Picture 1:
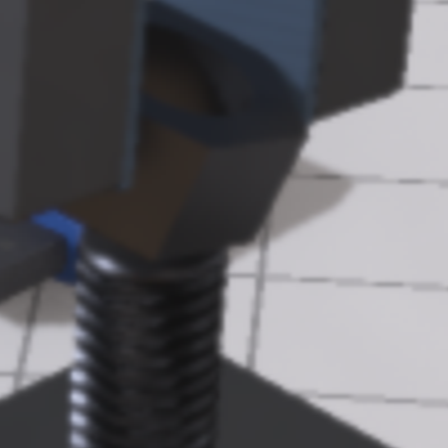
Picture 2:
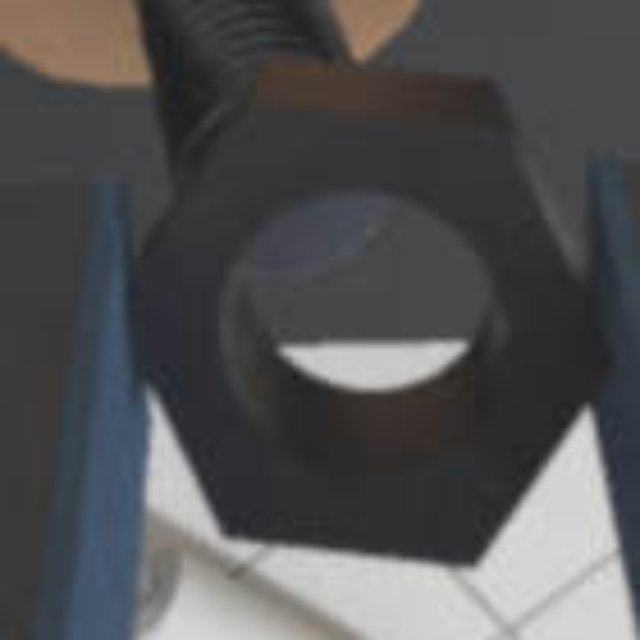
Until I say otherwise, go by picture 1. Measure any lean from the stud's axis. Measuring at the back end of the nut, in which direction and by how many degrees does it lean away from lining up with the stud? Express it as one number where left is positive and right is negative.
-21°
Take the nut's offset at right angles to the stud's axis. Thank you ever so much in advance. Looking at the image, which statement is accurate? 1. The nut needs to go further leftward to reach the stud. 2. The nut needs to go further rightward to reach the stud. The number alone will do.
2
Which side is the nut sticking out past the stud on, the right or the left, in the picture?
left
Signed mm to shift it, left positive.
-3 mm
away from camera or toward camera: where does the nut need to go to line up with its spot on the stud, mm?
away from camera, 2 mm
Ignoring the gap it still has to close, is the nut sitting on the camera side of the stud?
Yes
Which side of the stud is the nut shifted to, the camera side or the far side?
The camera side, 2 mm.
